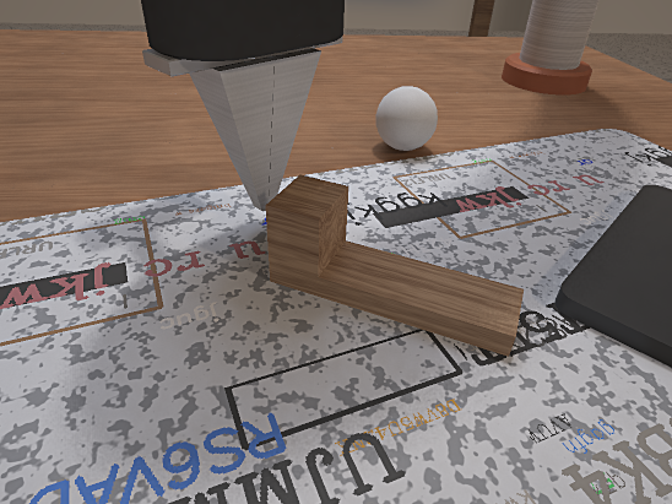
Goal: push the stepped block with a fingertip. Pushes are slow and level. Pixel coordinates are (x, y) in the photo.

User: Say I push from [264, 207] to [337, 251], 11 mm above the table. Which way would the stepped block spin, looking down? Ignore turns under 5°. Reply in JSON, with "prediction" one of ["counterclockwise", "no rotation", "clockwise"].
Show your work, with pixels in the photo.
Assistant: In the photo, it goes mostly right.
The center of mass is at [361, 262].
The push's line passes through the center of mass.
Pushing right, through the center of mass, slides it with almost no turn.
Answer: {"prediction": "no rotation"}
